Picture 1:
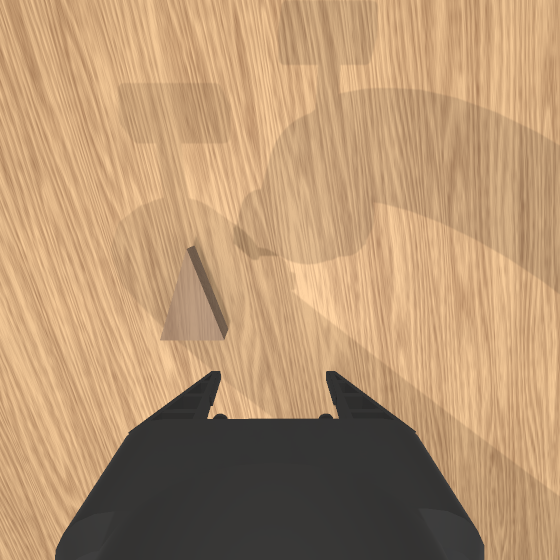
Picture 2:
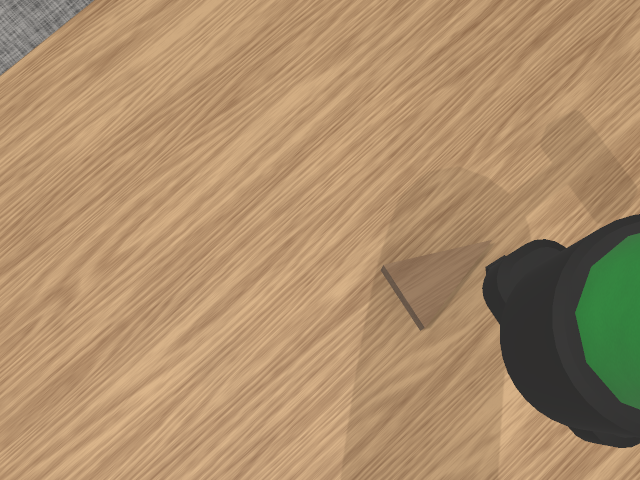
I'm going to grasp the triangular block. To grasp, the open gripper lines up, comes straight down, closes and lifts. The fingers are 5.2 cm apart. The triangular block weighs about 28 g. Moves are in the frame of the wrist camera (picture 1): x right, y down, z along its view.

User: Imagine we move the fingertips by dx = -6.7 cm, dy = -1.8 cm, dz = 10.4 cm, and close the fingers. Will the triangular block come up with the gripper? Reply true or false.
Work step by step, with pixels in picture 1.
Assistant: Open fingertips: (162, 315) and (225, 315)
Their height above the table: 1.5 cm
Way in: clear.
The fingers overlap it by 0.9 cm from their tips.
Width at the pads: 4.0 cm
Once gripped, the pads press on it about 20° from head-on.
Weight: about 28 g
Center of mass: (194, 306), 0.7 cm horizontally from the middle of where it's gripped
The pads can hold that.
Answer: true
